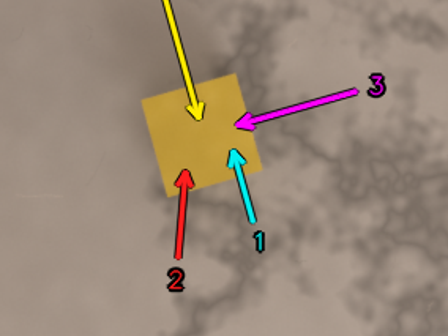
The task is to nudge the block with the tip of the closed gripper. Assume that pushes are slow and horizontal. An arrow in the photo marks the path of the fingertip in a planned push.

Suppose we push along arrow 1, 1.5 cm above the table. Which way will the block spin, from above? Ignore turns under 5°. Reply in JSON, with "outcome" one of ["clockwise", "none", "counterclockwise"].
{"outcome": "counterclockwise"}
